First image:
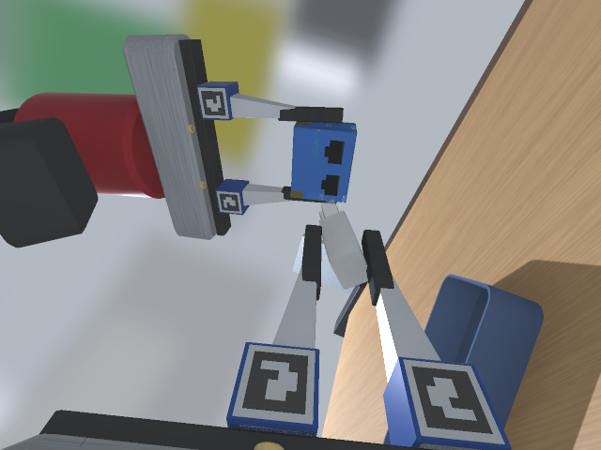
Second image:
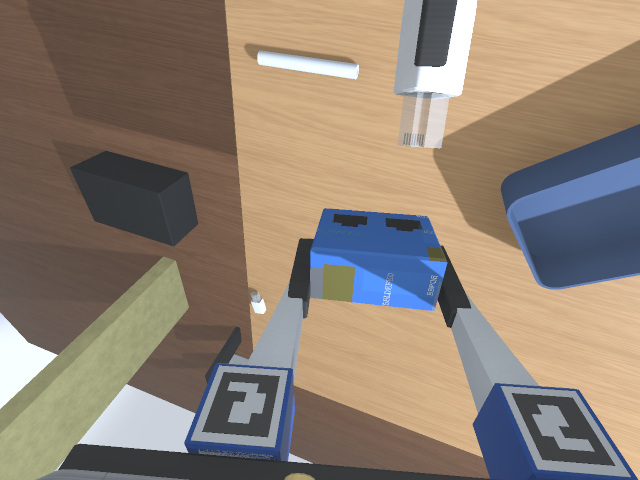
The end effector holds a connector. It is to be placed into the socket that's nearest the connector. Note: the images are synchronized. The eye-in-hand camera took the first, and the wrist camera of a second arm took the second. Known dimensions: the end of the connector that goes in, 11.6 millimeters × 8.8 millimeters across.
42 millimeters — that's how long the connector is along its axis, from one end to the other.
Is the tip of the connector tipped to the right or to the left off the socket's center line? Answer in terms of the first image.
Left

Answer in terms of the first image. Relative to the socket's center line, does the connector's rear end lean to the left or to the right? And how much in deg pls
Right, 12°

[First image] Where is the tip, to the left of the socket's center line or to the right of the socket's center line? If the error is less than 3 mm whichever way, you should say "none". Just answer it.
none

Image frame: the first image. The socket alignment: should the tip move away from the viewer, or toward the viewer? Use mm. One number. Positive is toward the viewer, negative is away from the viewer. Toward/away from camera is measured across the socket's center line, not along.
0.8

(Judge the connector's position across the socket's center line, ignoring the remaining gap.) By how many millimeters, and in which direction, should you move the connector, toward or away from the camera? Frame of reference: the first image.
0.8 mm toward the camera

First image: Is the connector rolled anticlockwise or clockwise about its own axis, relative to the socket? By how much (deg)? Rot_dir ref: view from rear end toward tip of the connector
Anticlockwise, 28°
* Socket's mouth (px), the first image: (331, 185)
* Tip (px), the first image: (331, 211)
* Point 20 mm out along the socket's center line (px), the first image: (330, 203)
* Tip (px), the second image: (419, 147)
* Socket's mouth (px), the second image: (403, 223)
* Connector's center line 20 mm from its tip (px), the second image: (429, 76)
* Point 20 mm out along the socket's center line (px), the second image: (413, 167)
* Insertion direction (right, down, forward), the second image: [-0.03, 0.88, 0.48]
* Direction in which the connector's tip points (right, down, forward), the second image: [-0.06, 0.95, 0.29]
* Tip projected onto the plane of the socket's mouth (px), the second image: (405, 223)
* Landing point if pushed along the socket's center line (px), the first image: (332, 186)
